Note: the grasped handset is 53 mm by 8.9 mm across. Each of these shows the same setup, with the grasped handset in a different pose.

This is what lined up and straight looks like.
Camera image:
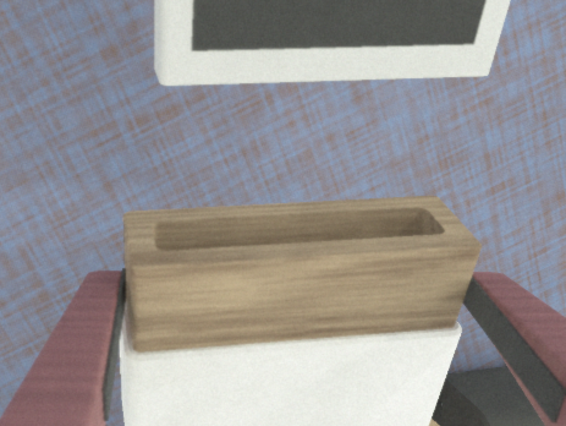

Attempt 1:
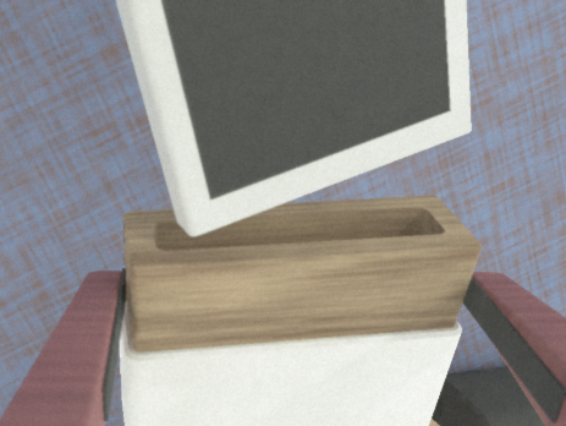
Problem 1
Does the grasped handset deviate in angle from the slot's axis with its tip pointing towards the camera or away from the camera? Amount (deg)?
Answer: Towards, 2.6°
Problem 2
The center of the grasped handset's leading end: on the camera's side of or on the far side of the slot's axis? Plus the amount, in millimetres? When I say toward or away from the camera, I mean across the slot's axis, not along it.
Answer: Camera's side, 1.4 mm
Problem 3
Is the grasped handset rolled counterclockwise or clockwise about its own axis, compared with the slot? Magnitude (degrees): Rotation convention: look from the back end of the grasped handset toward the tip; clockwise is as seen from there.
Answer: Counterclockwise, 10.6°
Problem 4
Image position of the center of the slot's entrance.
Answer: [298, 227]
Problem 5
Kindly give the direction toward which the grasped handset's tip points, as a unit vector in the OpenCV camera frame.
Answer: [0.25, 0.84, 0.49]
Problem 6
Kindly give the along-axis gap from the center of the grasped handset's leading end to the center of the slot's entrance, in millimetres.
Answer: 11.8 mm

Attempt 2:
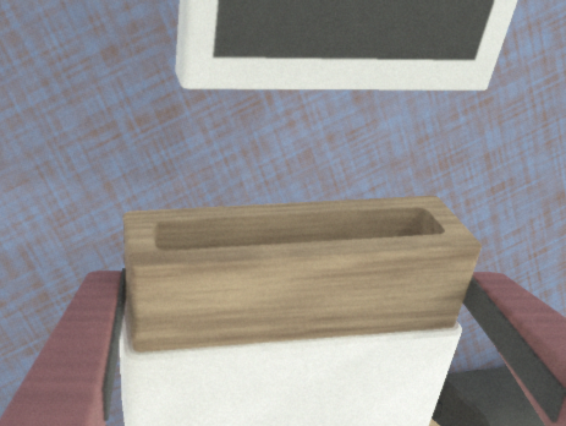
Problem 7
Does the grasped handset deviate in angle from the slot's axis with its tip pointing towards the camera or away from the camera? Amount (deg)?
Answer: Away, 0.6°
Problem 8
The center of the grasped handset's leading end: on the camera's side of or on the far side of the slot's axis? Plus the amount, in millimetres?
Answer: Far side, 6.7 mm
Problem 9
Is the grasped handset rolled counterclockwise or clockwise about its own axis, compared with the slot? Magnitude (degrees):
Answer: 0.0°
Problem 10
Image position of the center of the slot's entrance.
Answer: [298, 227]
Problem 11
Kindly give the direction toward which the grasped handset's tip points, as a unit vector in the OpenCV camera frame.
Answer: [-0.06, 0.79, 0.61]
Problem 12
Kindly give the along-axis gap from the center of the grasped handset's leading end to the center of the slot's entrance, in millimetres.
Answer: 25.7 mm

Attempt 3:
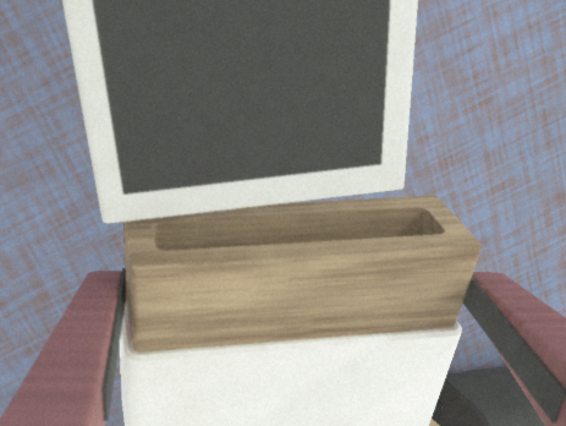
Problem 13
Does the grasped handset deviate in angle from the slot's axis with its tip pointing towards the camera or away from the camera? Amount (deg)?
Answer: Towards, 3.2°
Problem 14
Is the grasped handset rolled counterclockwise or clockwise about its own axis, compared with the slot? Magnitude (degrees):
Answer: Clockwise, 5.6°
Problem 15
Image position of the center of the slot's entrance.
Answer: [298, 227]
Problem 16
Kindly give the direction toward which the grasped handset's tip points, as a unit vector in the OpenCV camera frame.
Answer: [0.11, 0.84, 0.53]
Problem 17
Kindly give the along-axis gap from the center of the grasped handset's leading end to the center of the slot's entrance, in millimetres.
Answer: 6.3 mm

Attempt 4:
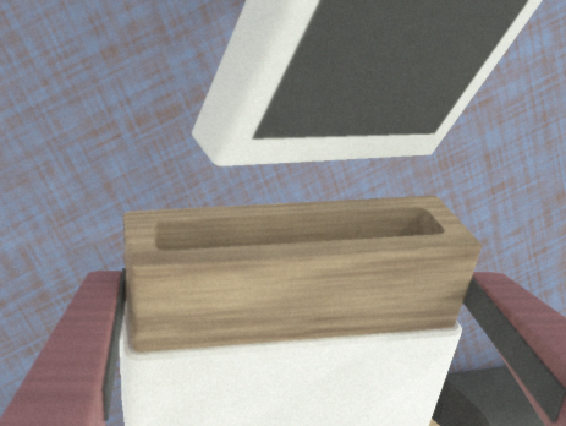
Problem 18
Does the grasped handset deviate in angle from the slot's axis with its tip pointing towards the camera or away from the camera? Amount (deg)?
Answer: Away, 4.5°
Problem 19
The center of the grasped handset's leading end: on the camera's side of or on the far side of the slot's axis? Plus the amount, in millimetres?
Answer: Far side, 4.9 mm
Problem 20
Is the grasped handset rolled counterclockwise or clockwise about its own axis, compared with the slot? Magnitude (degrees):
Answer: Counterclockwise, 21.9°
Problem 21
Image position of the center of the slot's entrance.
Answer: [298, 227]
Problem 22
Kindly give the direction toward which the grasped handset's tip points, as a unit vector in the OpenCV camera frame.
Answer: [-0.32, 0.66, 0.68]
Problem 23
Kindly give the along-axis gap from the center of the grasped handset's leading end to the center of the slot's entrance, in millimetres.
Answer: 14.7 mm

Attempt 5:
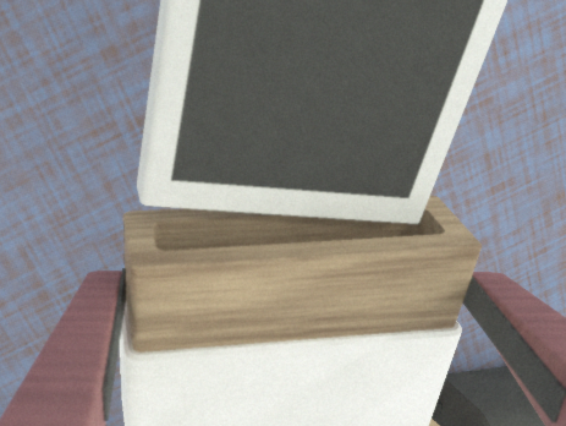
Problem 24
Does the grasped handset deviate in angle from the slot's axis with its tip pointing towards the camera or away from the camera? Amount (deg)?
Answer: Towards, 3.7°
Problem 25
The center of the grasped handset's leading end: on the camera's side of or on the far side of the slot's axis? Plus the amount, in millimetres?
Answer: Far side, 1.7 mm
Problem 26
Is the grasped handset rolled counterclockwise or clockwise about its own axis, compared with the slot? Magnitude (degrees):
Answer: 0.0°
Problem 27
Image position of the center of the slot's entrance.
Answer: [298, 227]
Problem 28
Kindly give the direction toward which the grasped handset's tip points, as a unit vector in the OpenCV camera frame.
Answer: [-0.15, 0.81, 0.56]
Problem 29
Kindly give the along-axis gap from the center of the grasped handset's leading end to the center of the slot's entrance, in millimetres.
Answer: 3.7 mm

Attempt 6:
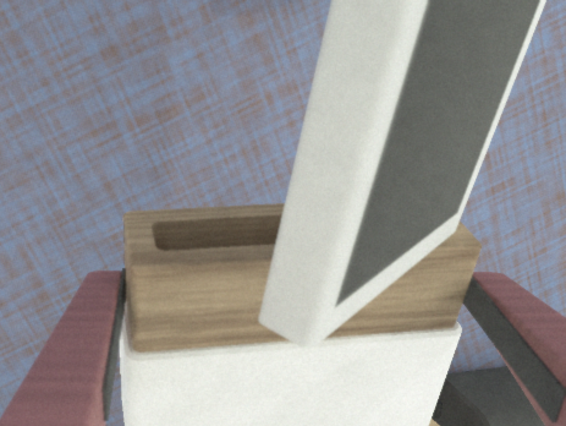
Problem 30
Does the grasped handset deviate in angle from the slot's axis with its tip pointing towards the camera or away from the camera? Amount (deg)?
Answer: Towards, 3.6°
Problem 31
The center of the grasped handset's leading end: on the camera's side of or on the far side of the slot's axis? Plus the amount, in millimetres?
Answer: Camera's side, 13.8 mm
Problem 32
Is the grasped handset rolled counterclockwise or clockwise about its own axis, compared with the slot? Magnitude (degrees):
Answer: Counterclockwise, 41.0°
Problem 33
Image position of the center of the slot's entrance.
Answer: [298, 227]
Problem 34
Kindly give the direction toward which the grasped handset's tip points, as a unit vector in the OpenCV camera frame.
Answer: [-0.11, 0.82, 0.56]
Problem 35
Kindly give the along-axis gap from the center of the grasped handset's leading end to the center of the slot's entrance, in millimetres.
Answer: 2.7 mm

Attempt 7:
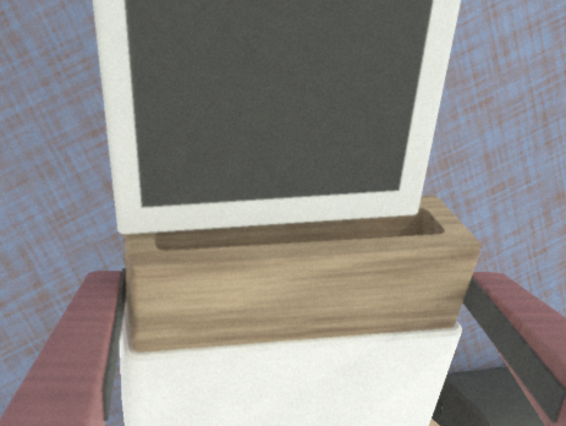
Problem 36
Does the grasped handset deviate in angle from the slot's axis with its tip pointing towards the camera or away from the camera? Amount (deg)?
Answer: Away, 1.7°
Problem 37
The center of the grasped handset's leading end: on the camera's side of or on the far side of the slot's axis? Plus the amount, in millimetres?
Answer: Camera's side, 2.4 mm
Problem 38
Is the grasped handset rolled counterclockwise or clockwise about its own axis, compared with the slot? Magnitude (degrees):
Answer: Clockwise, 4.8°
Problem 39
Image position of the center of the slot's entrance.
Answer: [298, 227]
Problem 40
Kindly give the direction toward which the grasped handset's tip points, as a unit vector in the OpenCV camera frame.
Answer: [0.04, 0.79, 0.61]
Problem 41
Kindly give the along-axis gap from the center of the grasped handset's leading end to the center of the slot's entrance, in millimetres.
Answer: 4.1 mm
